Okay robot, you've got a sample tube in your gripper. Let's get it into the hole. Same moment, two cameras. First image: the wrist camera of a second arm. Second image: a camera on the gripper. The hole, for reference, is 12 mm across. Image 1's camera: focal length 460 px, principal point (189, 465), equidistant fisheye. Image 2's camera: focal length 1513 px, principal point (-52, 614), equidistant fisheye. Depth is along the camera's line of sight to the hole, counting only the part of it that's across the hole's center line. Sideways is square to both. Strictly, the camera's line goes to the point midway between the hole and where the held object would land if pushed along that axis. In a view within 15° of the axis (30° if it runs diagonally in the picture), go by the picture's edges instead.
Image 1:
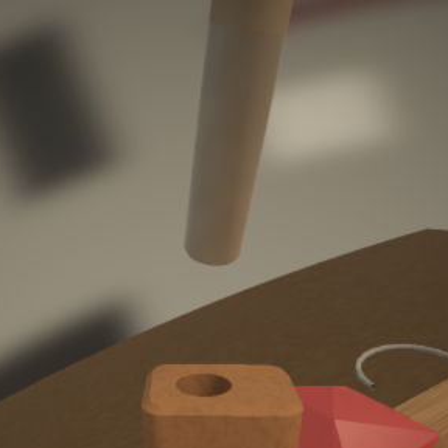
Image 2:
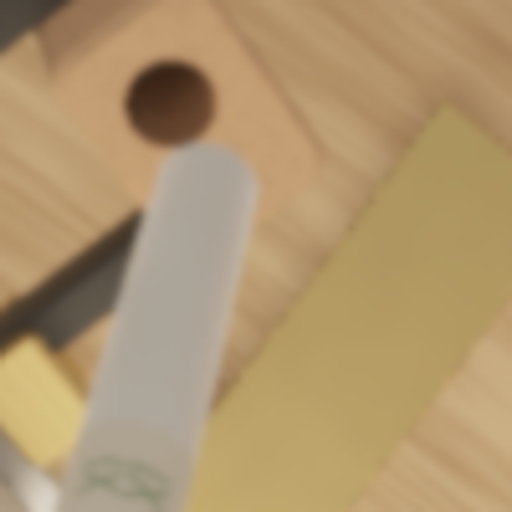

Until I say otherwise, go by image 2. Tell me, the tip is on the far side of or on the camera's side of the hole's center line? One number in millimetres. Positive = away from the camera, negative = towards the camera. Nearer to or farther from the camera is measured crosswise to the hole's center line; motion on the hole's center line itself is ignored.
+1

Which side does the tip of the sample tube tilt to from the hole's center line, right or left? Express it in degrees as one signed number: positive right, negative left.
+25

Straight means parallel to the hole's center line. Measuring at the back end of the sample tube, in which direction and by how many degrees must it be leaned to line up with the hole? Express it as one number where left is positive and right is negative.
-25°

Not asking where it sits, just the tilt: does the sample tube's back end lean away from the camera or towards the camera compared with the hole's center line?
away

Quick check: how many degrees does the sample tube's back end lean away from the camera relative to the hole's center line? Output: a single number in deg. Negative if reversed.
+8
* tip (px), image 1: (211, 251)
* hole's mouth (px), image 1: (203, 384)
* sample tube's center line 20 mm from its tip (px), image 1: (226, 156)
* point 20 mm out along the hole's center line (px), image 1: (205, 293)
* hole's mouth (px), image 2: (170, 104)
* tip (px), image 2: (209, 180)
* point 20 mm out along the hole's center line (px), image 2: (196, 145)
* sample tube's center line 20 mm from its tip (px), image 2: (178, 297)
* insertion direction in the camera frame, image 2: [-0.01, -0.54, 0.84]
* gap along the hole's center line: 29 mm
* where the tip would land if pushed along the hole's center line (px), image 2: (170, 115)
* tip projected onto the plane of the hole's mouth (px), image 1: (209, 386)

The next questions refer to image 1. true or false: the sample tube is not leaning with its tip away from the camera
false

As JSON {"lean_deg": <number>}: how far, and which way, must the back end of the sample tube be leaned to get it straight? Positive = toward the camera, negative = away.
{"lean_deg": -26}
